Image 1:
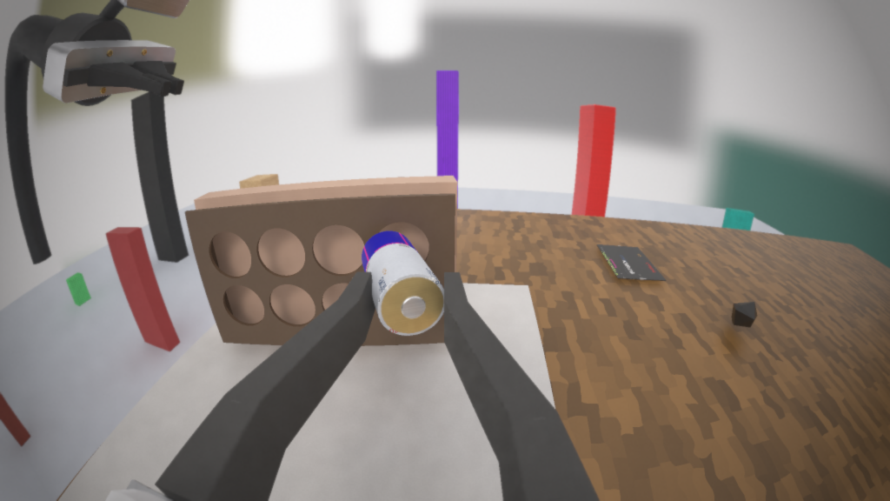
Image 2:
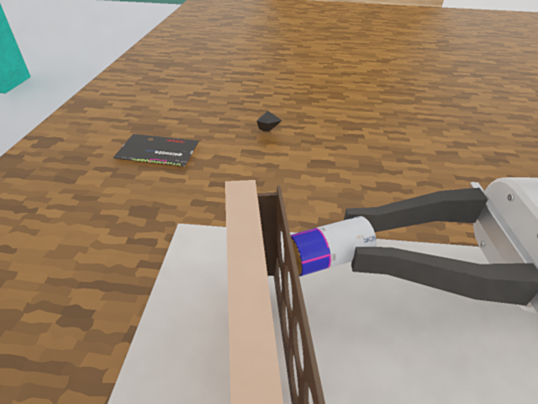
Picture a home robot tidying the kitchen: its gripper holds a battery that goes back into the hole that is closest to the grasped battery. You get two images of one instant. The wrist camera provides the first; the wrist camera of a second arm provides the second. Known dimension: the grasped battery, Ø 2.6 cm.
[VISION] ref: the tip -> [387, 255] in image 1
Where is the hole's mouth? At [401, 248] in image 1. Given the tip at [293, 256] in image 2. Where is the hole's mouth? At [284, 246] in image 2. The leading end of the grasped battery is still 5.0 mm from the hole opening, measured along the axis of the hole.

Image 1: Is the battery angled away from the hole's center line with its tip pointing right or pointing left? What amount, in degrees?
left, 13 degrees
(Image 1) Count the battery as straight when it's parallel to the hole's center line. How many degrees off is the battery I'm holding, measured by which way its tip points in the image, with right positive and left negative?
-13°
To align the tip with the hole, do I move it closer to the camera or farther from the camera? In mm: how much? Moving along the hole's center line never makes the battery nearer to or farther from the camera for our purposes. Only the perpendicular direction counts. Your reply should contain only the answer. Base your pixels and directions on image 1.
closer, 2.4 mm
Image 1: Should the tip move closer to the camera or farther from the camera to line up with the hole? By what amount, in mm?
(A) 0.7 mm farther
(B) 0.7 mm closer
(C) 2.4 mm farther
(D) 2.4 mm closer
D
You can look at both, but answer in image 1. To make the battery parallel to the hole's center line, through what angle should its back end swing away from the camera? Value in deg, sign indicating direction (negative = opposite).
3
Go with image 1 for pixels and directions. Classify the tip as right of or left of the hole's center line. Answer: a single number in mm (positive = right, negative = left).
-6.4
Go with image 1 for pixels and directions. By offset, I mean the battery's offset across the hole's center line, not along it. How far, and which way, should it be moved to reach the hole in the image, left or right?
6.4 mm right
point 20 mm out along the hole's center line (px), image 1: [400, 265]
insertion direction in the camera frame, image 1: [-0.10, -0.39, 0.92]
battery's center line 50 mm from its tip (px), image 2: [365, 235]
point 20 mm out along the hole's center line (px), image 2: [316, 244]
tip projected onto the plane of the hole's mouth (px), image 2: [285, 256]
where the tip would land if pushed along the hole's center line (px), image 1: [388, 252]
